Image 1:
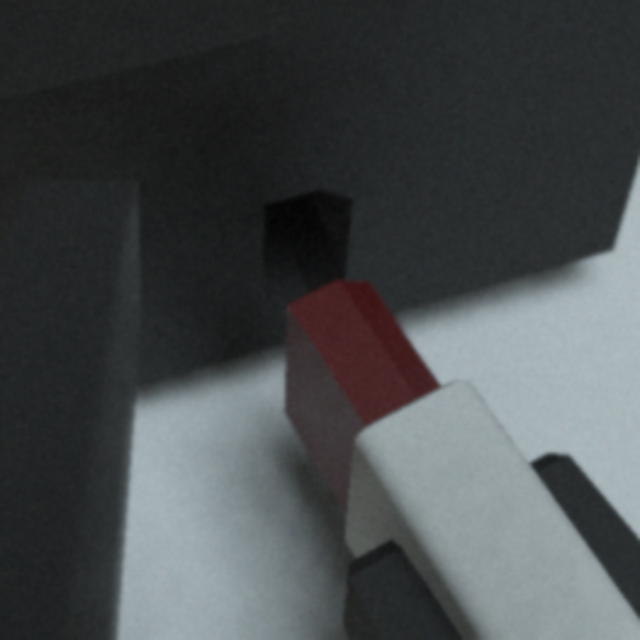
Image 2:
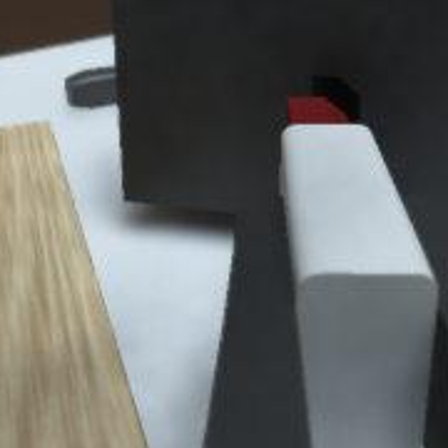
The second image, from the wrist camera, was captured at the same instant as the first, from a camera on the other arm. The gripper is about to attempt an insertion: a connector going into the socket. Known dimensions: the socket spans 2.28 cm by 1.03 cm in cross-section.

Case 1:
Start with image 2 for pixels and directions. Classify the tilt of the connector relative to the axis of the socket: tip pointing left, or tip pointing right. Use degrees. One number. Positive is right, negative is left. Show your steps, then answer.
Tip at (315, 156)
50 mm back along its center line: (358, 361)
If it were straight, that would be at (266, 352)
The difference has a component of 91.8 px right
At about 9.8 px/mm, that's 91.8 / 9.8 = 9.4 mm
Its tail end leans asin(9.4 / 50) = 11° that way, so its tip points left
Final answer: -11
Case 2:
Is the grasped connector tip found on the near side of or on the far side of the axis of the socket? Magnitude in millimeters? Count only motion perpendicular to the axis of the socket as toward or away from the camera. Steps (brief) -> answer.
Image 2: tip at (315, 156), socket at (330, 133)
Image 1: tip at (324, 338), socket at (306, 251)
Let g be the gap along the axis, d the offset away from image 2's camera, and s the offset to the right in image 2
s ≈ -1.7 mm
In image 2 it looks 4.5 mm out along the axis: 0.39 g + 0.92 d + 0.02 s = 4.5
In image 1 it looks 9.3 mm out along the axis: 0.86 g + 0.47 d + 0.2 s = 9.3
Solving: g = 11.1 mm, d = 0.2 mm
Final answer: 0.2 mm to the far side
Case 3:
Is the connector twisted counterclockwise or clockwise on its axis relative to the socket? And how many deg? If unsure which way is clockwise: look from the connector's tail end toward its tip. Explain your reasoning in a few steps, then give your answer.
Across its tip, its midline runs from (286, 156) to (343, 156)
Matched to the socket, that would run from (286, 156) to (343, 157)
So it's rolled about 1° counterclockwise
Final answer: 1° counterclockwise
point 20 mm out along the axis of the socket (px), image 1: (370, 407)
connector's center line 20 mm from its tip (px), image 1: (427, 496)
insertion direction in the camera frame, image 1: [-0.29, -0.67, 0.68]
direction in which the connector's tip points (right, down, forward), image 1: [-0.47, -0.62, 0.63]
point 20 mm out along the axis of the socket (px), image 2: (320, 180)
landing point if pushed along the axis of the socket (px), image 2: (321, 133)
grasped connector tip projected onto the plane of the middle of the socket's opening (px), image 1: (291, 255)
